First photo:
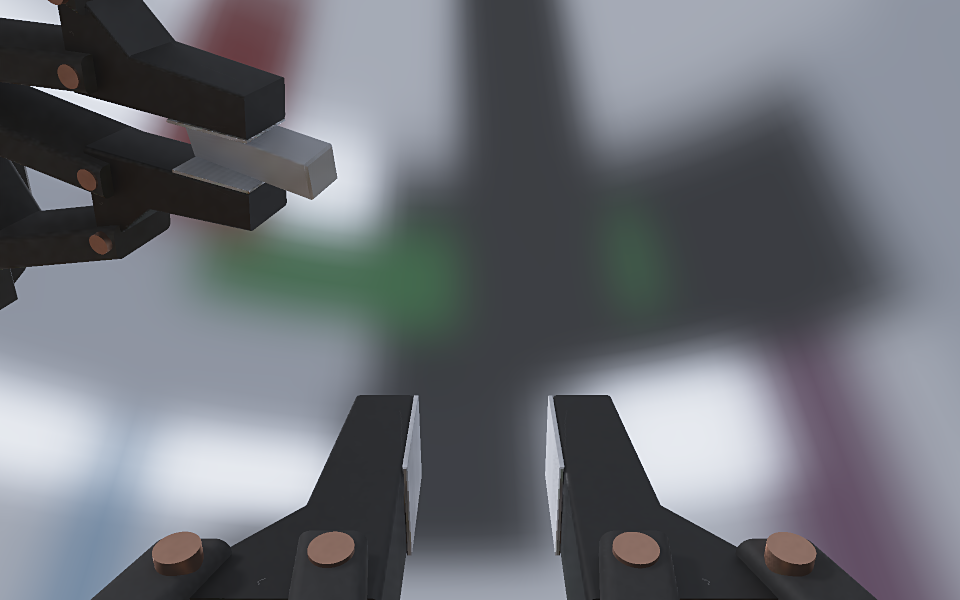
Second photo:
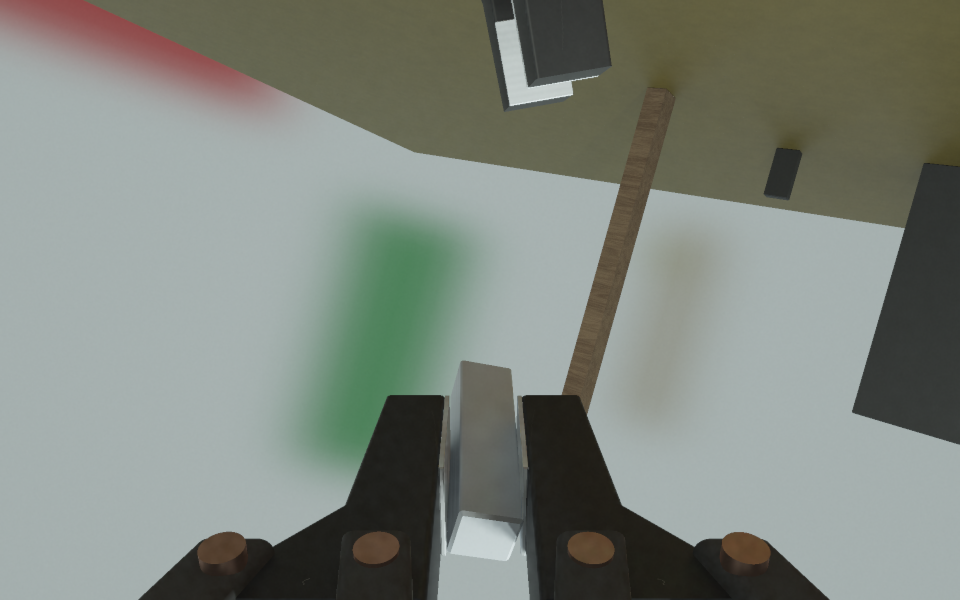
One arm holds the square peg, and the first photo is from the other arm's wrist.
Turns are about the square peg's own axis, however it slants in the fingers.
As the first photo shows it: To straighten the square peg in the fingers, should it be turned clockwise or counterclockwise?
Clockwise
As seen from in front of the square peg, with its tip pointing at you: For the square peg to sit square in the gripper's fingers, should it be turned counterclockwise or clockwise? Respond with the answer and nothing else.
Clockwise
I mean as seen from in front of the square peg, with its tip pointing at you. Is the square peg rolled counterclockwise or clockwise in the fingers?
Counterclockwise
